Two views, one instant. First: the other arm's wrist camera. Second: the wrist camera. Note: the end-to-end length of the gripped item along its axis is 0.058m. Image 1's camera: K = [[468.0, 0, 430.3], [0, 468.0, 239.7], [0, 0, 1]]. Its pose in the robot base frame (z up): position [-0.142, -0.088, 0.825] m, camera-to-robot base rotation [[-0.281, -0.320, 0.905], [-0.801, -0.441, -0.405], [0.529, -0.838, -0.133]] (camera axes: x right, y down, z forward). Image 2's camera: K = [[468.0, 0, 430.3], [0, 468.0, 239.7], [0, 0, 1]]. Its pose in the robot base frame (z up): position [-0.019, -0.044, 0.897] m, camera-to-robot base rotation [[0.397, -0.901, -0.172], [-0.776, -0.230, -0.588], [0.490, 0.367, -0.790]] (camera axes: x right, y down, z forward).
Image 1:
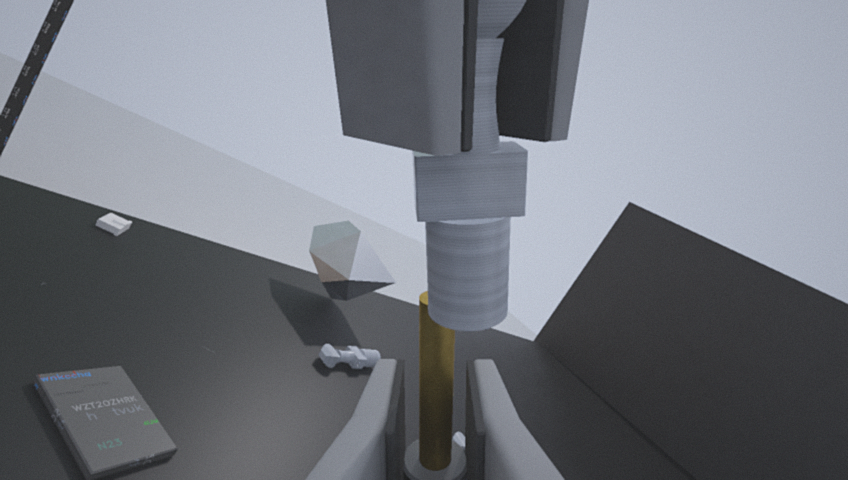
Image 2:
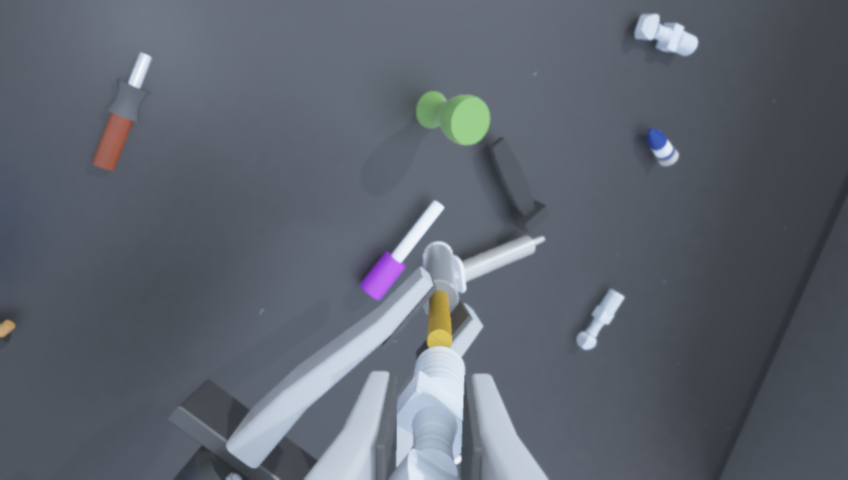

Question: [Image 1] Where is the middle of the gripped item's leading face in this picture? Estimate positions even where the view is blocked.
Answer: (467,310)
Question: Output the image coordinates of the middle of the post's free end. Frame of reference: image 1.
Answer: (437,297)
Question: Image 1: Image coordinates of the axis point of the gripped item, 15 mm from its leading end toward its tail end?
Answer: (467,230)
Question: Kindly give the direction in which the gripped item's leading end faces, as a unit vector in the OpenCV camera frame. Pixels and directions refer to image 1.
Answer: [0.03, 0.93, 0.36]
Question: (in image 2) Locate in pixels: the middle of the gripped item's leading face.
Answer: (439,369)
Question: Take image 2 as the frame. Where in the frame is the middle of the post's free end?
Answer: (439,341)
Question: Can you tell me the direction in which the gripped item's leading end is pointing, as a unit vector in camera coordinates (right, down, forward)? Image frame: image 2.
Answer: [0.06, -0.18, 0.98]
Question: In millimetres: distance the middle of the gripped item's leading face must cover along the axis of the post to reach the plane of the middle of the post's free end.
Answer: 0 mm
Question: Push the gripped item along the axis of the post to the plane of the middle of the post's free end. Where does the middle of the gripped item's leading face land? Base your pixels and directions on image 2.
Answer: (439,368)
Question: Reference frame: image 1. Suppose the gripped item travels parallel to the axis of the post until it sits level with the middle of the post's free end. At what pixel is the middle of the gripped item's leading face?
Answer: (467,313)
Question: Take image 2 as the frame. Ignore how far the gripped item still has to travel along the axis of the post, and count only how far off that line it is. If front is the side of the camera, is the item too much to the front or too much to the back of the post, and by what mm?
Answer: Too much to the back, 8 mm.
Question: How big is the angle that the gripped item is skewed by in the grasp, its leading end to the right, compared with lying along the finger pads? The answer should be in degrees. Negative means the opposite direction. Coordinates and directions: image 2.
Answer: 3
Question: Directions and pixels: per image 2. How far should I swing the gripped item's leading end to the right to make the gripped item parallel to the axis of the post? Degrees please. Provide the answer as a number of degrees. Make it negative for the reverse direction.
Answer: -3
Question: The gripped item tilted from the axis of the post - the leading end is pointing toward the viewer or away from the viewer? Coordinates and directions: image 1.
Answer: Away
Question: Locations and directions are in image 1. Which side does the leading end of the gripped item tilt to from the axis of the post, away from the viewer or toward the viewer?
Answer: Away
